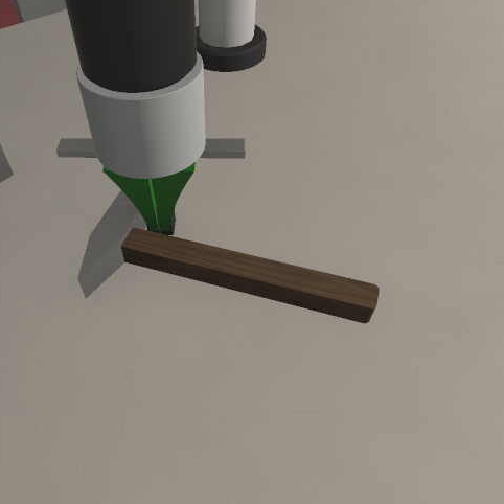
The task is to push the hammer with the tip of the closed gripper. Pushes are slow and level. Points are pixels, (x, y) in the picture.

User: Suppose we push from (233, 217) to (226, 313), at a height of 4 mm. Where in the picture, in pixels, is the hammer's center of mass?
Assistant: (130, 239)

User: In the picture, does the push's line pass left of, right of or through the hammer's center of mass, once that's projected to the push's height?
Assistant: Right of it

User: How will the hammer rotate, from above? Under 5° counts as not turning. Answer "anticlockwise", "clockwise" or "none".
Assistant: clockwise
